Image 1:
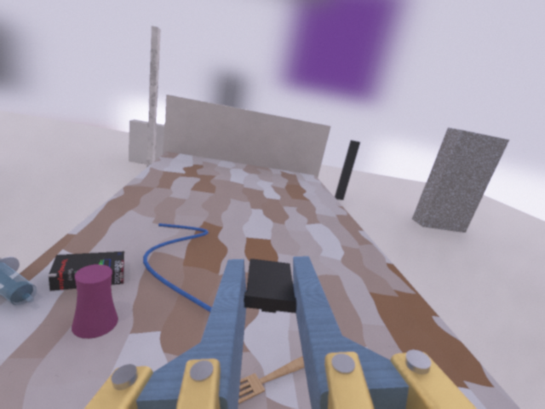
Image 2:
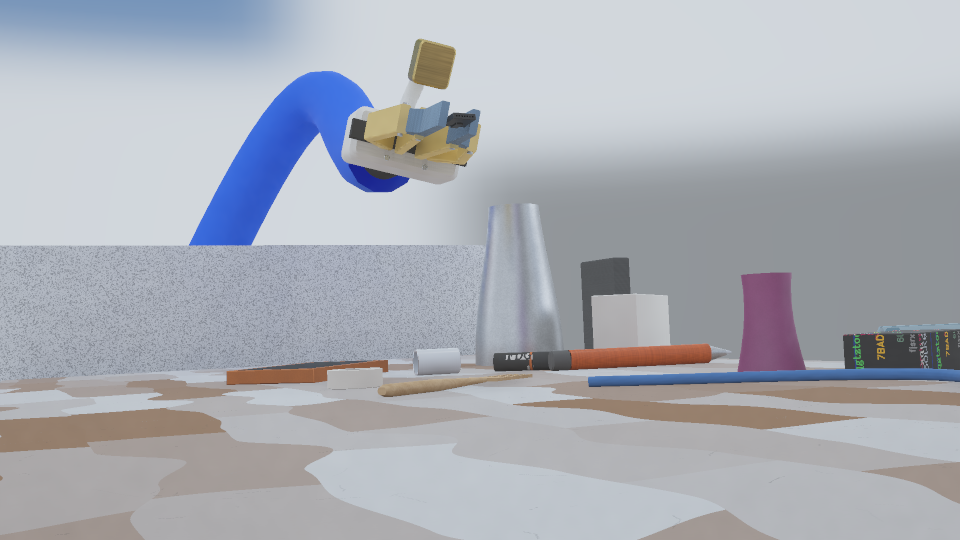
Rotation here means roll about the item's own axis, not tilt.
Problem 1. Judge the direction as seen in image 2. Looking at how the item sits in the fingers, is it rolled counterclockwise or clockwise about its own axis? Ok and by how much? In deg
counterclockwise, 11°

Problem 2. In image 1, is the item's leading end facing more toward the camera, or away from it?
away

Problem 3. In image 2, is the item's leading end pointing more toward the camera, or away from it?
toward

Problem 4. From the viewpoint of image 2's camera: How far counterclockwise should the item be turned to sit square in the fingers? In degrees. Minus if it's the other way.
-11
